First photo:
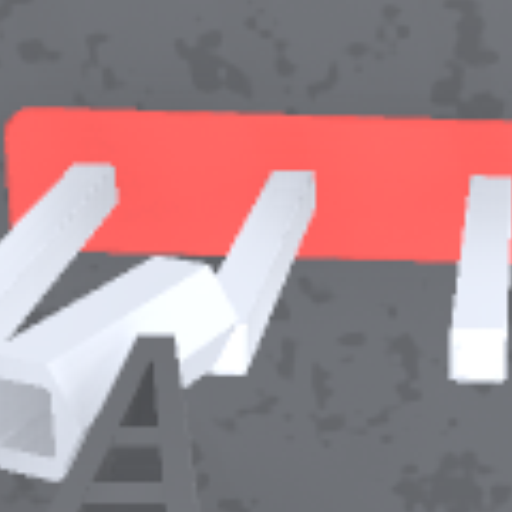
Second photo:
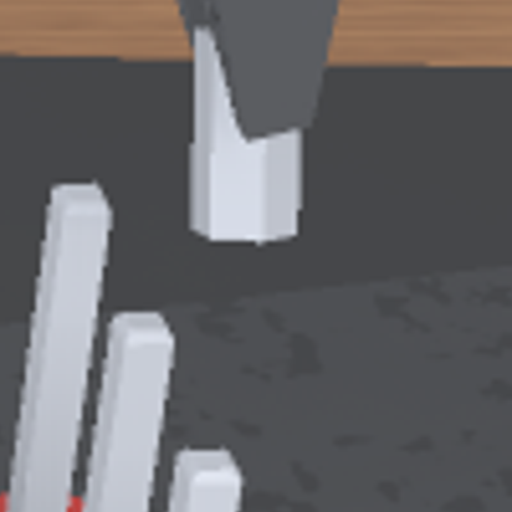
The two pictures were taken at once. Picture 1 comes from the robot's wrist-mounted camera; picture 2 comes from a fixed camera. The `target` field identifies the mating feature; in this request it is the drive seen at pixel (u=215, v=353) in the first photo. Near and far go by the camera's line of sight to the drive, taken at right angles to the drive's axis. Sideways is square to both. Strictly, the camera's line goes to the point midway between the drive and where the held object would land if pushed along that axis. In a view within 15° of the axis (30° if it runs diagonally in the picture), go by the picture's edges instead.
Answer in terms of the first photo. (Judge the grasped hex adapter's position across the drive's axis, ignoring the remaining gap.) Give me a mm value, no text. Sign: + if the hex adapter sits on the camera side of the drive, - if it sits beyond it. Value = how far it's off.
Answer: 10
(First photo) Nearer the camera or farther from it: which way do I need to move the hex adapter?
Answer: Farther from it.
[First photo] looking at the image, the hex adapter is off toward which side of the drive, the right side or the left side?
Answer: the left side
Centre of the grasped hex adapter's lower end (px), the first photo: [187, 309]
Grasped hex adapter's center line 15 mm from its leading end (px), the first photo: [92, 371]
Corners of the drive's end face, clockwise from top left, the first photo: [192, 331], [238, 332], [239, 375], [193, 374]
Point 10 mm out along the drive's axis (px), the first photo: [195, 395]
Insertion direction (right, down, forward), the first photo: [-0.01, -0.25, 0.97]
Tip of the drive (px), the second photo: [144, 321]
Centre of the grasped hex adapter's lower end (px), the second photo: [244, 233]
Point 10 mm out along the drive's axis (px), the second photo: [155, 252]
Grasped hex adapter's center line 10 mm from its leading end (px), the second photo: [246, 151]
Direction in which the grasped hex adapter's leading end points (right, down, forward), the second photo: [0.00, 0.98, 0.18]
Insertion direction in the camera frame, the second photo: [-0.08, 0.85, 0.52]
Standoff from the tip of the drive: 12 mm
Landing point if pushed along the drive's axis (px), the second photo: [230, 318]
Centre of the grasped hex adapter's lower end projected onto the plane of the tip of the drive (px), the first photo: [212, 263]
